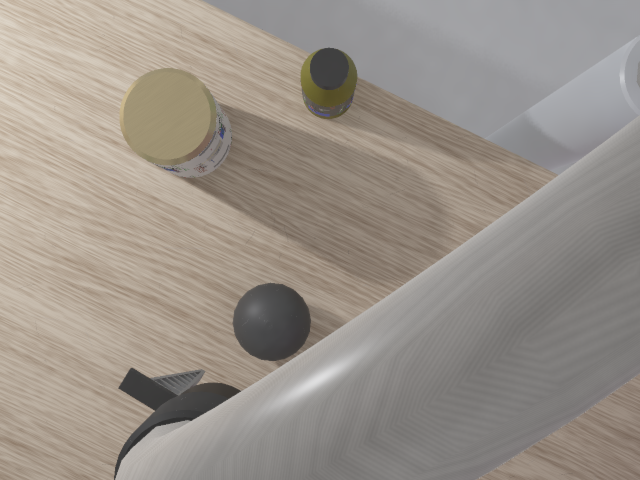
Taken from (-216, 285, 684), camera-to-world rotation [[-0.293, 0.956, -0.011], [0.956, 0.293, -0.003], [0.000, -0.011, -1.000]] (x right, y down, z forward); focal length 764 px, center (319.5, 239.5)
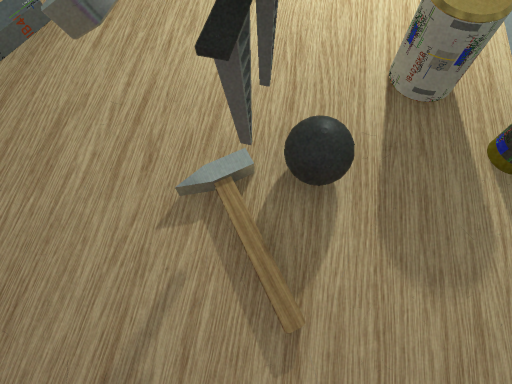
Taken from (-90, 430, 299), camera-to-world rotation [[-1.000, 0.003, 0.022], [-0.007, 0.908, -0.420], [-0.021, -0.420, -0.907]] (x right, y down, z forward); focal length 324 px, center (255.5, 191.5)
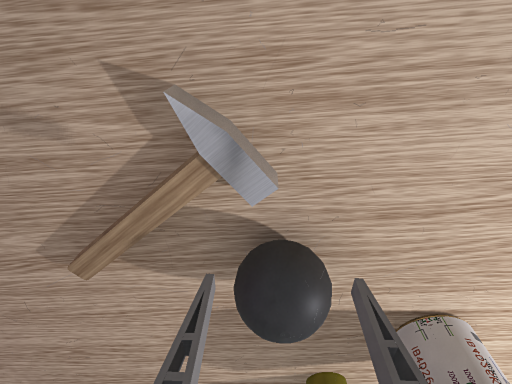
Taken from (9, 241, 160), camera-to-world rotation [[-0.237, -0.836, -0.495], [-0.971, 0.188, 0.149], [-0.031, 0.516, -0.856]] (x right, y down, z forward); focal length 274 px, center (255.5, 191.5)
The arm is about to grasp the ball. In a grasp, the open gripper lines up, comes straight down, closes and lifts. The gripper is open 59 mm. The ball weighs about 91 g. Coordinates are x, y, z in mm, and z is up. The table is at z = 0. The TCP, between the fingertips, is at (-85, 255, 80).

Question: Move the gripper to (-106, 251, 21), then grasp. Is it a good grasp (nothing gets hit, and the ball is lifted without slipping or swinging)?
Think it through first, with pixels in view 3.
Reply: Open fingertips: (245, 230) and (336, 232)
Their height above the table: 21 mm
Way in: clear.
Between the pads: nothing. They close 2 mm to the side of it.
Answer: No.
